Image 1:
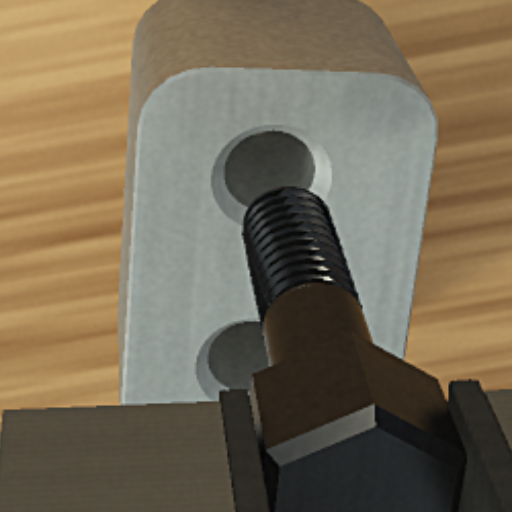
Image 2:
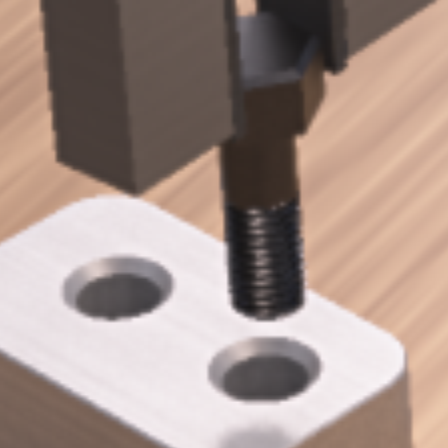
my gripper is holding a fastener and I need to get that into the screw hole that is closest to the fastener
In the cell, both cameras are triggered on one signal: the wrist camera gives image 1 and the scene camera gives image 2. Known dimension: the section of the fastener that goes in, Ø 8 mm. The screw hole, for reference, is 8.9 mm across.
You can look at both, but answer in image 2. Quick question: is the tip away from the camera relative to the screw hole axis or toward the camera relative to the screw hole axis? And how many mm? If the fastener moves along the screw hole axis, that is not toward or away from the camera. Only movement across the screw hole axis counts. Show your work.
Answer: Image 2: tip at (268, 300), screw hole at (264, 369)
Image 1: tip at (285, 223), screw hole at (271, 178)
Let g be the gap along the axis, d the offset away from image 2's camera, and s the offset to the right in image 2
s ≈ 0.9 mm
In image 2 it looks 7.1 mm out along the axis: 0.8 g + 0.6 d = 7.1
In image 1 it looks 0.2 mm across the axis (right is positive): -0.86 d - 0.5 s = 0.2
Solving: g = 9.4 mm, d = -0.8 mm
=> Toward, 0.8 mm

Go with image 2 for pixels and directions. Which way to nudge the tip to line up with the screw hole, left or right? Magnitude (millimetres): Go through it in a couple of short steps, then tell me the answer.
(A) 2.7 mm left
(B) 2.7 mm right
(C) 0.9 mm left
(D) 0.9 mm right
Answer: Tip at (268, 300), screw hole at (264, 369)
Gap along the axis ≈ 9.3 mm
Pushed straight in, it lands at (273, 373)
Its miss has a component of 8.9 px right
Scale that way ≈ 9.93 px/mm
Offset = 8.9 / 9.93 = 0.9 mm
=> C
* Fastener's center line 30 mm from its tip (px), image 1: (359, 495)
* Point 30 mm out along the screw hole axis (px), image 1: (331, 403)
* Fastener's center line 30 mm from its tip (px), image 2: (250, 54)
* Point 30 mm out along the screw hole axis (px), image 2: (246, 129)
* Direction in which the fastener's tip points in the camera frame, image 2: [-0.05, 0.80, 0.59]
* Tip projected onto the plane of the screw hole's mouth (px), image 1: (270, 168)
